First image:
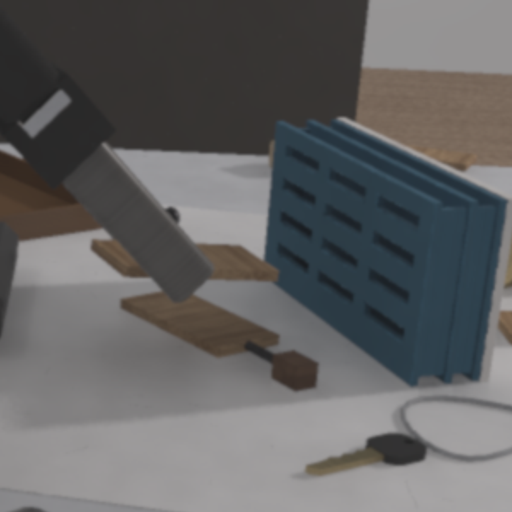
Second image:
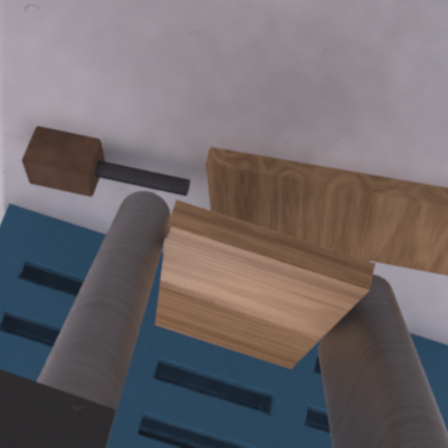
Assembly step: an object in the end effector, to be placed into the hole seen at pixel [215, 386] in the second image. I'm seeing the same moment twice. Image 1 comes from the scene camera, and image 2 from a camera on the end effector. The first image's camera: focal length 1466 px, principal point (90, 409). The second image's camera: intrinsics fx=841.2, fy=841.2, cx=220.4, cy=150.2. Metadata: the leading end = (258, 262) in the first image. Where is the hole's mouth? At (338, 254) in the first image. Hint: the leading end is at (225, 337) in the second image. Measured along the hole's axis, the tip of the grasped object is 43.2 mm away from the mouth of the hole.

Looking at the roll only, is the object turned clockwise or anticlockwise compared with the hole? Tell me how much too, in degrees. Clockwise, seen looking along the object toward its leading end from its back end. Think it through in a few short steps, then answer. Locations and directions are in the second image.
Across its leading end, its midline runs from (158, 315) to (293, 359)
Matched to the hole, that would run from (157, 318) to (294, 357)
So it's rolled about 2° clockwise
=> clockwise, 2 degrees
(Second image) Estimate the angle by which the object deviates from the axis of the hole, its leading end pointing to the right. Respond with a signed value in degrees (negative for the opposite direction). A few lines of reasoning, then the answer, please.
Leading end at (225, 337)
50 mm back along its center line: (252, 283)
If it were straight, that would be at (285, 264)
The difference has a component of 33.0 px to the left
At about 4.94 px/mm, that's 33.0 / 4.94 = 6.7 mm
Its back end leans asin(6.7 / 50) = 8° that way, so its leading end points to the right
=> 8
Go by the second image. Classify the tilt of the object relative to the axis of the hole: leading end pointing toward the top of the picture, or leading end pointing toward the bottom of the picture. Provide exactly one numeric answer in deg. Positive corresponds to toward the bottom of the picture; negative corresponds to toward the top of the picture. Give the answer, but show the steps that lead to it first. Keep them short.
Leading end at (225, 337)
50 mm back along its center line: (252, 283)
If it were straight, that would be at (285, 264)
The difference has a component of 21.5 px toward the bottom of the picture
At about 4.82 px/mm, that's 21.5 / 4.82 = 4.5 mm
Its back end leans asin(4.5 / 50) = 5° that way, so its leading end points toward the top of the picture
=> -5
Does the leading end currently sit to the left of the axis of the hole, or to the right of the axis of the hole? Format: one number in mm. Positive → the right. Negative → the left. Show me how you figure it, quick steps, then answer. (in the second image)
Leading end at (225, 337), hole at (215, 386)
Gap along the axis ≈ 43.2 mm
Pushed straight in, it lands at (190, 380)
Its miss has a component of 24.7 px to the left
Scale that way ≈ 3.36 px/mm
Offset = 24.7 / 3.36 = 7.4 mm
=> -7.4
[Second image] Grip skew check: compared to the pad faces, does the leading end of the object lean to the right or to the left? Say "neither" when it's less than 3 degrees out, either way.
right
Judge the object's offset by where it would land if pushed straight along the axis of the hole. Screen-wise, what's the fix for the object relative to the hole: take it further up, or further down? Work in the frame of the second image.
Take it further down on the screen.
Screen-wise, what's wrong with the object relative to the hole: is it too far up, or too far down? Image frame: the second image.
It's too far up on the screen.
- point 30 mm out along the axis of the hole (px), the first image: (278, 257)
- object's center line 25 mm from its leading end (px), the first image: (209, 261)
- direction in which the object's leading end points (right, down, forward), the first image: [0.90, -0.02, 0.43]
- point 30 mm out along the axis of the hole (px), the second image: (240, 358)
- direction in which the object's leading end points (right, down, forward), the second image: [-0.10, 0.41, 0.91]
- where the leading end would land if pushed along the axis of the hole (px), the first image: (345, 257)
